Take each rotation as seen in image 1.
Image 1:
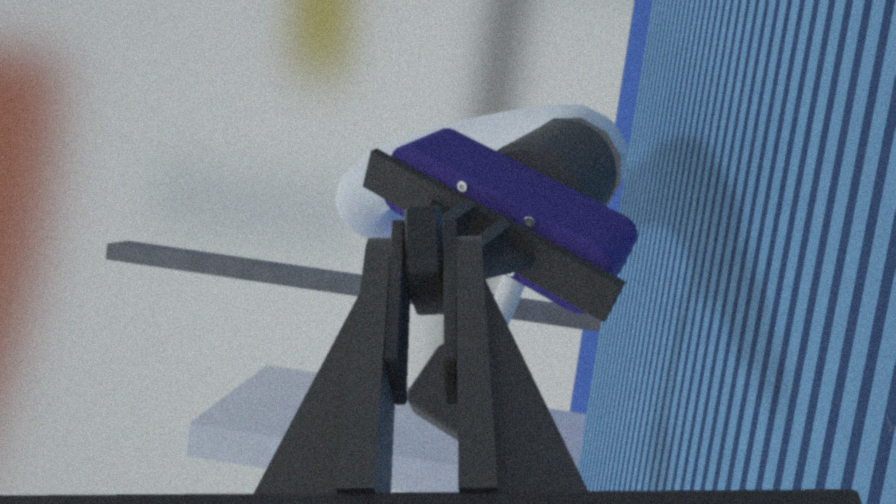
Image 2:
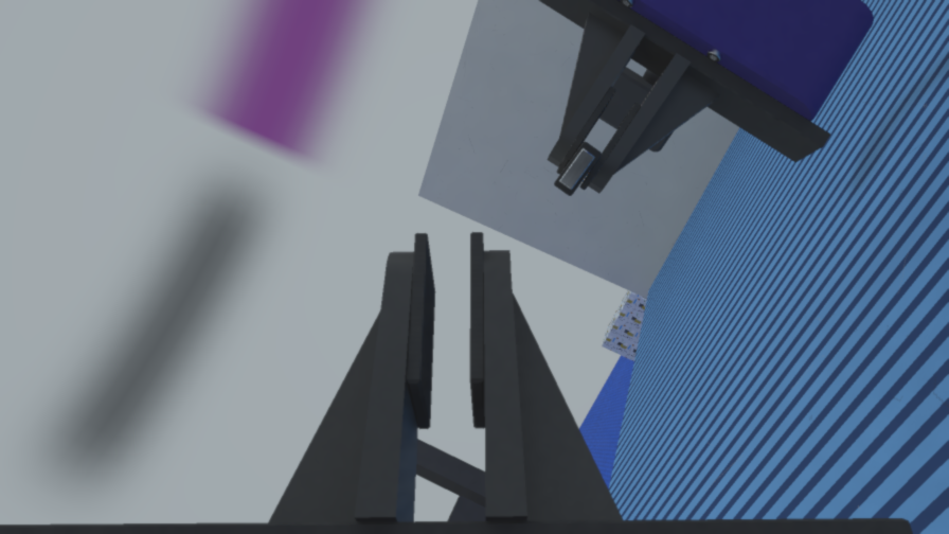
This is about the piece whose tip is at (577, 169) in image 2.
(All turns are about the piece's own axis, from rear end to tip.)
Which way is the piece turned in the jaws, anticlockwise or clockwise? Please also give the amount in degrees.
Anticlockwise, 2.7 degrees
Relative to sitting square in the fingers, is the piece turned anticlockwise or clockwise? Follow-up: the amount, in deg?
Anticlockwise, 2.7 degrees
